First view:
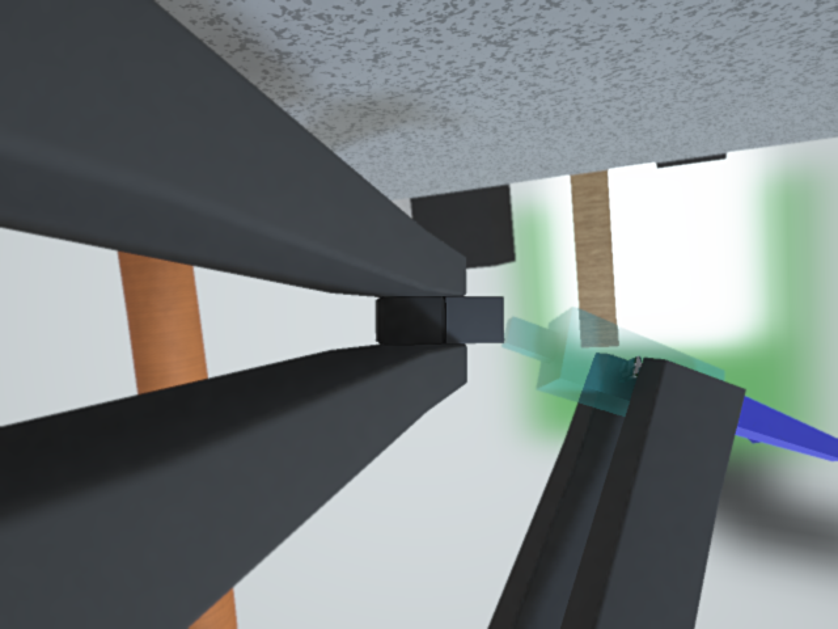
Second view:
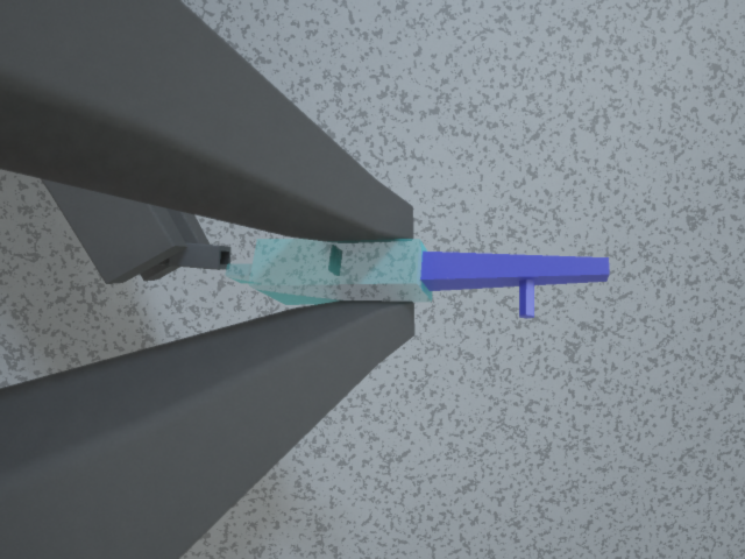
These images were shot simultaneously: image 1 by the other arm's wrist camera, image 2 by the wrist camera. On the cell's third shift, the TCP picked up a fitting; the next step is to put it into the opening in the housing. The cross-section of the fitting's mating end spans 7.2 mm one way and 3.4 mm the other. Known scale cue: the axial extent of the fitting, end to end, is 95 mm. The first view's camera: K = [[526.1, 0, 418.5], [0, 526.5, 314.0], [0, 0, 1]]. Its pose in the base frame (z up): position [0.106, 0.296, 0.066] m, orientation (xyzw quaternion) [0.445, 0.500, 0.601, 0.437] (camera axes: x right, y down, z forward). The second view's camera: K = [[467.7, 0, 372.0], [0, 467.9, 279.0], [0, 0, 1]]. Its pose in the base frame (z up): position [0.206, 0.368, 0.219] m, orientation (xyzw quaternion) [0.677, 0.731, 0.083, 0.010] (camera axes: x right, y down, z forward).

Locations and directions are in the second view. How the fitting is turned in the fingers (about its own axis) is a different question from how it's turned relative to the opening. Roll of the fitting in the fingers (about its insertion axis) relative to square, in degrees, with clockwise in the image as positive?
19.2°
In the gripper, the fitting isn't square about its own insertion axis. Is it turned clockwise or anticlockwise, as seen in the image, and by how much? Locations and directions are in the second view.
clockwise, 19.2°
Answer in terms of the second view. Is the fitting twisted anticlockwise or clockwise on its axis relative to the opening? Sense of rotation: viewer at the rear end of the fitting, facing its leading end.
Clockwise
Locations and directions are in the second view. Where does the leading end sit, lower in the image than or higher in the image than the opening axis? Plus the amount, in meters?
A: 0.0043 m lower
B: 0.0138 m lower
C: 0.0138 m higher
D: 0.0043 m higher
A
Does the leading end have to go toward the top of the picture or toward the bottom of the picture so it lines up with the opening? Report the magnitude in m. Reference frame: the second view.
0.0043 m up
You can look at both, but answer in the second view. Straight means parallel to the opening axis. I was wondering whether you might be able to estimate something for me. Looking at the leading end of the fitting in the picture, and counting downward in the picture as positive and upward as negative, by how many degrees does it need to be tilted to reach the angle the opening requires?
-4.8°
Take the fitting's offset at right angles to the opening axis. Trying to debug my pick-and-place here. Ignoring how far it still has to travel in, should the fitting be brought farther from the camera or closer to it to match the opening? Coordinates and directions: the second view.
Farther
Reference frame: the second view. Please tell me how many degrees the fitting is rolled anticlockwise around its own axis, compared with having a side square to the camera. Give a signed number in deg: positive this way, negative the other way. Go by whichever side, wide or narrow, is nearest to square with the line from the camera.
-18.9
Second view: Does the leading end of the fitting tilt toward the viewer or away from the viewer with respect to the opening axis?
Away
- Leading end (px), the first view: (506, 331)
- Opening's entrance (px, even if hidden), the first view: (498, 319)
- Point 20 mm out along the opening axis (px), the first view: (576, 318)
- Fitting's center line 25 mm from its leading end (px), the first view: (599, 365)
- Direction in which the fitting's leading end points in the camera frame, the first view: [-0.94, -0.34, -0.11]
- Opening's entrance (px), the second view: (224, 257)
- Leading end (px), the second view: (233, 274)
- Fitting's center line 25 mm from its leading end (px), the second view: (312, 273)
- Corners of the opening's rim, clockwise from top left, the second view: (220, 250), (229, 251), (228, 264), (219, 264)
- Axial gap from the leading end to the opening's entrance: 0.0037 m
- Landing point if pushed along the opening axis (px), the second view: (220, 272)
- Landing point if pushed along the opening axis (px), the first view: (492, 331)
